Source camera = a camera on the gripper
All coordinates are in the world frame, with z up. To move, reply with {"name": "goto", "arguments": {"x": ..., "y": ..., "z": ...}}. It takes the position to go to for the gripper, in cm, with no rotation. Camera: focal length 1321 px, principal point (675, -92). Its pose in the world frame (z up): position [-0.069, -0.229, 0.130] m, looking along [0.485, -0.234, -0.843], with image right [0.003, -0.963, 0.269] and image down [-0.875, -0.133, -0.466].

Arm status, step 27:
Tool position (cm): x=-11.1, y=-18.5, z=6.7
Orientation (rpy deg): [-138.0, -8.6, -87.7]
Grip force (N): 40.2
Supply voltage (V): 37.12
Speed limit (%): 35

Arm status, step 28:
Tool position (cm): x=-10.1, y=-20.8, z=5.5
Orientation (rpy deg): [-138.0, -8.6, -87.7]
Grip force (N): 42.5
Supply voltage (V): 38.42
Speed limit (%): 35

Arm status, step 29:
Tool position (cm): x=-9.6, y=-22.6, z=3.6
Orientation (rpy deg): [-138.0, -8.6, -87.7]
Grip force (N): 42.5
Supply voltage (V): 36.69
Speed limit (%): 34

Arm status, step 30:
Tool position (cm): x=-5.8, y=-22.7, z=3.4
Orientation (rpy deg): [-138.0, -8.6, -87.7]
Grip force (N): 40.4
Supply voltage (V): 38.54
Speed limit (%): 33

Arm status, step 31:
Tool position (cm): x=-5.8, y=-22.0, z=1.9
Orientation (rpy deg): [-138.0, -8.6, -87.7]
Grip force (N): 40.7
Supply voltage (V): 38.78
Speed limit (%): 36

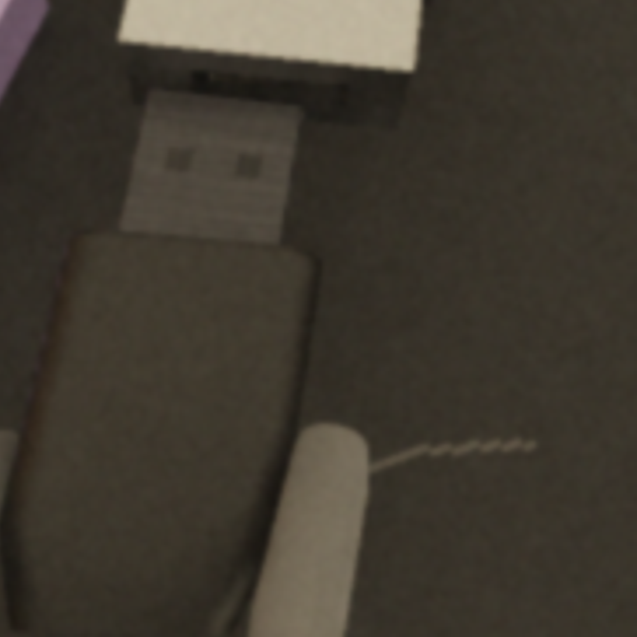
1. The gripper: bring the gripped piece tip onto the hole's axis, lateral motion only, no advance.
{"name": "goto", "arguments": {"x": -5.8, "y": -22.3, "z": 2.2}}
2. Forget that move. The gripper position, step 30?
x=-5.8, y=-22.7, z=3.4
